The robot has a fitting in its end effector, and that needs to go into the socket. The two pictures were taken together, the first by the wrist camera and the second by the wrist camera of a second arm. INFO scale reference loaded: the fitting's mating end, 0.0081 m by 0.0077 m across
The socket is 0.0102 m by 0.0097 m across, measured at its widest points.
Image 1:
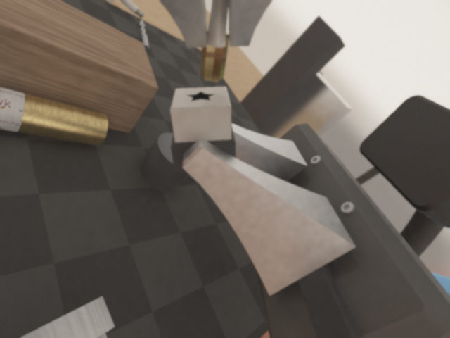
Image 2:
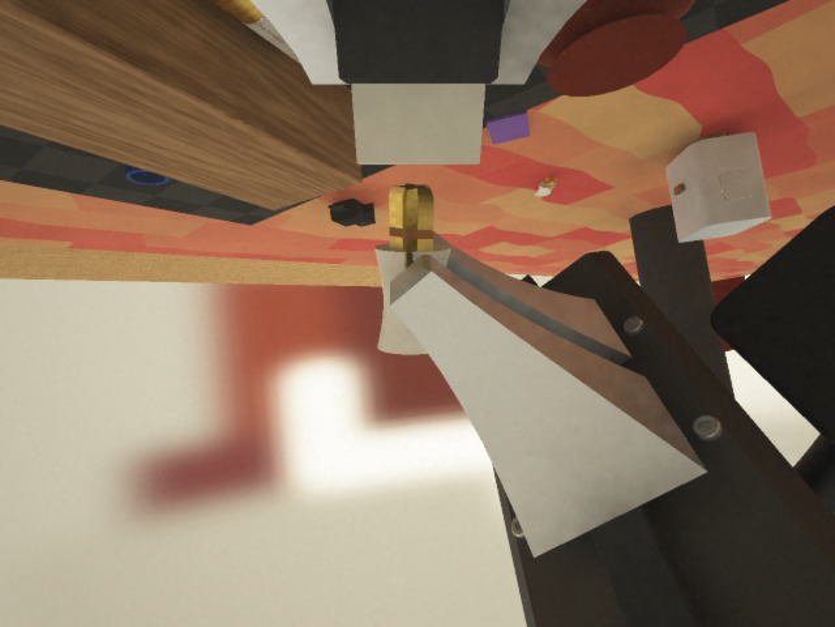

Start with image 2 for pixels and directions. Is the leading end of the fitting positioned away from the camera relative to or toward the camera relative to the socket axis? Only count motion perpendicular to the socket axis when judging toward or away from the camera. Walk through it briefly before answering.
Image 2: tip at [413, 186], socket at [418, 149]
Image 1: tip at [211, 79], socket at [200, 96]
Let g be the gap along the axis, d the offset away from image 2's camera, and s the offset to the right in image 2
s ≈ -0.9 mm
In image 2 it looks 6.2 mm out along the axis: 0.97 g - 0.26 d = 6.2
In image 1 it looks 3.9 mm across the axis (right is positive): -1.0 d - 0.03 s = 3.9
Solving: g = 5.4 mm, d = -3.9 mm
=> Toward

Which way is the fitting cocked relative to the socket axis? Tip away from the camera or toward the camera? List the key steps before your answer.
Tip at [413, 186]
30 mm back along its center line: [412, 338]
If it were straight, that would be at [414, 326]
The difference has a component of 14.4 px toward the camera
At about 2.9 px/mm, that's 14.4 / 2.9 = 5.0 mm
Its back end leans asin(5.0 / 30) = 10° that way, so its tip points away from the camera
=> Away

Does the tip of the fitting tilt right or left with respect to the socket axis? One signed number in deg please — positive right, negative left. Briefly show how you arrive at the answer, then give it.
Tip at [413, 186]
30 mm back along its center line: [412, 338]
If it were straight, that would be at [414, 326]
The difference has a component of 1.6 px left
At about 4.87 px/mm, that's 1.6 / 4.87 = 0.3 mm
Its back end leans asin(0.3 / 30) = 1° that way, so its tip points right
=> 1

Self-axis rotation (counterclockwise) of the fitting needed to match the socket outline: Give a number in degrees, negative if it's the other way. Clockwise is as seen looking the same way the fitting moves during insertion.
3

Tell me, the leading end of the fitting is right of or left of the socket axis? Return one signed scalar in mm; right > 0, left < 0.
-0.9

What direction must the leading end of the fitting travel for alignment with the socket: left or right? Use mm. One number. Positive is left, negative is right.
-0.9
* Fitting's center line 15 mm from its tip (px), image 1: [217, 28]
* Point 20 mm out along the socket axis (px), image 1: [196, 30]
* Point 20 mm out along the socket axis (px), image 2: [418, 251]
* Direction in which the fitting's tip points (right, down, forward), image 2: [0.01, -0.91, -0.41]
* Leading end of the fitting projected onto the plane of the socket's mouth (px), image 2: [413, 155]
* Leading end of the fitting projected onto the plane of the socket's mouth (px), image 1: [212, 94]

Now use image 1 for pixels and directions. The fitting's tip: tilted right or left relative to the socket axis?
Left

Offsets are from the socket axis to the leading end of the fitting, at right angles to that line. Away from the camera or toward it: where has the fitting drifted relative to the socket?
Away from it

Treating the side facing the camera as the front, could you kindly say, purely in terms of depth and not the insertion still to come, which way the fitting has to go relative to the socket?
Toward the front
